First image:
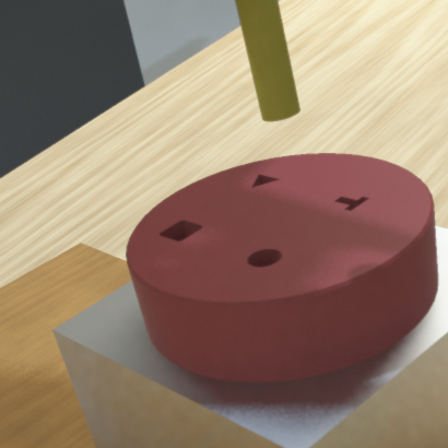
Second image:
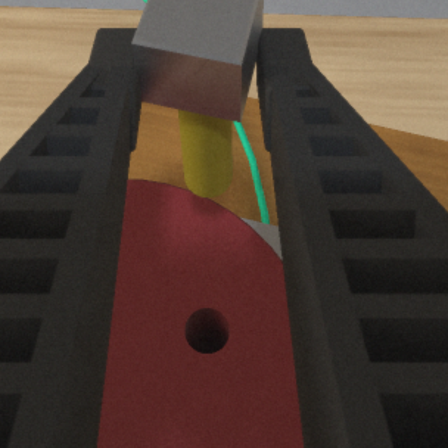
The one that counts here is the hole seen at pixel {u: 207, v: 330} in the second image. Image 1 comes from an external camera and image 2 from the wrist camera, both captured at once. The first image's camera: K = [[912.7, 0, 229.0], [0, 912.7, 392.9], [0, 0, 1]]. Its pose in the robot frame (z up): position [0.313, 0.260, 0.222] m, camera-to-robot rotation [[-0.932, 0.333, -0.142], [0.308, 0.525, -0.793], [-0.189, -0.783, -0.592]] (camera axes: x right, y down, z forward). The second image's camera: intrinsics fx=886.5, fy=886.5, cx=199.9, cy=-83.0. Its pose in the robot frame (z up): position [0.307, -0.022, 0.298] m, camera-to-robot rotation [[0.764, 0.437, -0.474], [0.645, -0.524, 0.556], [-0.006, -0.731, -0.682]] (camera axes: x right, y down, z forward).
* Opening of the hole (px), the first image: [264, 257]
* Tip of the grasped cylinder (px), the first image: [281, 114]
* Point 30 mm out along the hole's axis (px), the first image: [245, 157]
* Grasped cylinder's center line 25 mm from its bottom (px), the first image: [258, 8]
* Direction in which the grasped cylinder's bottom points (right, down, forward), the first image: [0.24, 0.81, 0.53]
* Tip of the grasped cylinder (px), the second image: [208, 174]
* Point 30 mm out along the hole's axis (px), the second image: [207, 267]
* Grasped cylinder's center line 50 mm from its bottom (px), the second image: [200, 28]
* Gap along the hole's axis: 42 mm
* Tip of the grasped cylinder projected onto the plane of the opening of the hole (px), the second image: [208, 272]
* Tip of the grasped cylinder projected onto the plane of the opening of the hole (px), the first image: [305, 263]
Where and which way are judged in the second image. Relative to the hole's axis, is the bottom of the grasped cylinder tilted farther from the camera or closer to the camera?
Farther
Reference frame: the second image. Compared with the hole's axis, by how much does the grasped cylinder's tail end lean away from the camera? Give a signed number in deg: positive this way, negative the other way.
-5
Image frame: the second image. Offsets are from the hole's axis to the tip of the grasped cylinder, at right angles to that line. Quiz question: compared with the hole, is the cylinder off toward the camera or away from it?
Away from it
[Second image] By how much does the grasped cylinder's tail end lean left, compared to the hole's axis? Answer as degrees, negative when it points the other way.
1
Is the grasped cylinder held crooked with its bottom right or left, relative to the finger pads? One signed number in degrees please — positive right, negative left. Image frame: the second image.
2
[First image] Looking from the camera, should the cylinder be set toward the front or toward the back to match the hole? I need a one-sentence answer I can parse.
It should be set toward the back.
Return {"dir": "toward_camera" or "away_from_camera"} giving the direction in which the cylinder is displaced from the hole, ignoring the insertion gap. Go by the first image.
{"dir": "toward_camera"}
